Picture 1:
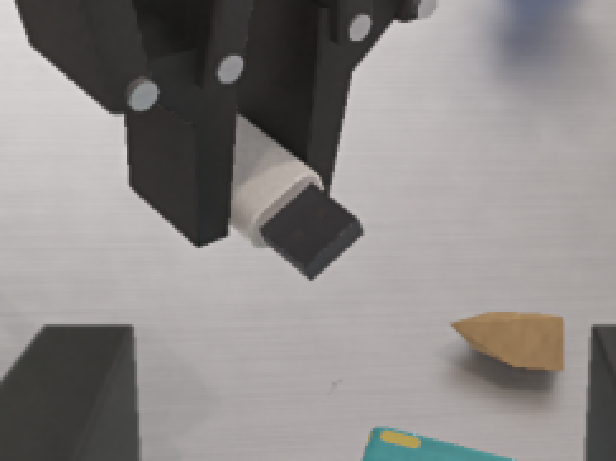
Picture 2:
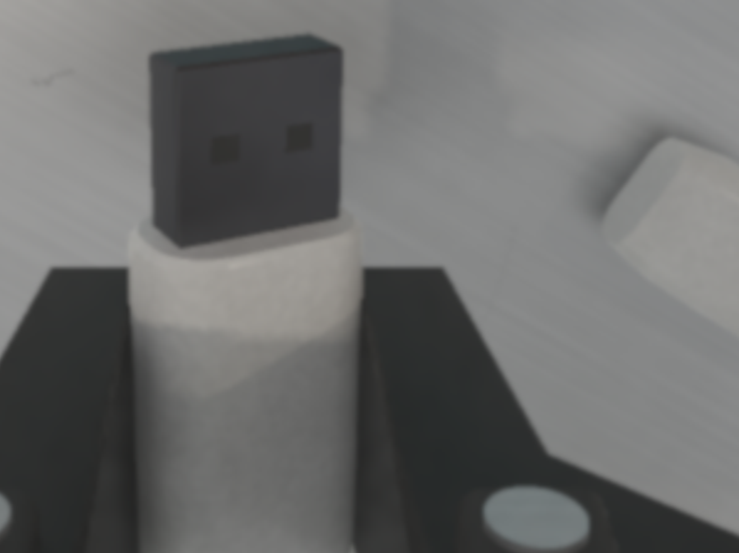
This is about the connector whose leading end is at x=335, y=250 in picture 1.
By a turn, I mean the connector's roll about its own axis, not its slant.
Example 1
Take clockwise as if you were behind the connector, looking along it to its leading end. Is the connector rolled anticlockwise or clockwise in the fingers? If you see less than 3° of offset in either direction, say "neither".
Clockwise

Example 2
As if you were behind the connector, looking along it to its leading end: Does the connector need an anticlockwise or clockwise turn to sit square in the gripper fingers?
Anticlockwise

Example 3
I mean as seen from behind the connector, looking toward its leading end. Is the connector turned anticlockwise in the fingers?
No
